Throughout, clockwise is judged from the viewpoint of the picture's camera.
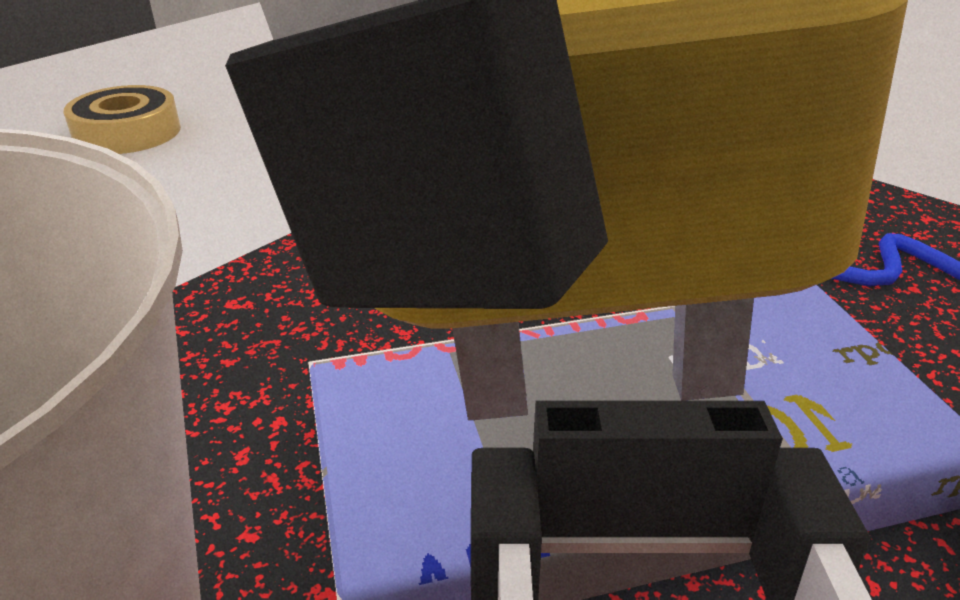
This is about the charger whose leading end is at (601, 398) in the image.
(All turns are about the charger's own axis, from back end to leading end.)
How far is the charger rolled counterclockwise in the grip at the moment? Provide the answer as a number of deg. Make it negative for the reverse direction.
29
